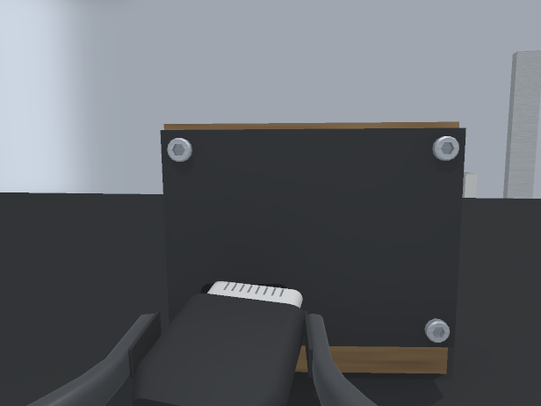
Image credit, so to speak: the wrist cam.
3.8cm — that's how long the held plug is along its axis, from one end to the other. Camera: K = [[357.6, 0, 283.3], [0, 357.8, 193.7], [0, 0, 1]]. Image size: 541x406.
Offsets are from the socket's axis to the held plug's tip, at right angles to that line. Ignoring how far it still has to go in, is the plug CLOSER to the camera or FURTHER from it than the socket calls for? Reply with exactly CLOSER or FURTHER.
CLOSER
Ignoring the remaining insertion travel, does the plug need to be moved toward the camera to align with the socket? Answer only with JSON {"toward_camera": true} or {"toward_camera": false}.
{"toward_camera": false}
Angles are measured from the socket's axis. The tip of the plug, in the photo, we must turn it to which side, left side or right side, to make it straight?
left
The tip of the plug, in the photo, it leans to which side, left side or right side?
right
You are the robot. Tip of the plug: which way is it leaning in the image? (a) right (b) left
a
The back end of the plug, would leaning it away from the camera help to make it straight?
No
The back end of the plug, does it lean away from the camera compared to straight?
Yes
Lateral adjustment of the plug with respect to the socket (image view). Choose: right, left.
Left
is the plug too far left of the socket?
no
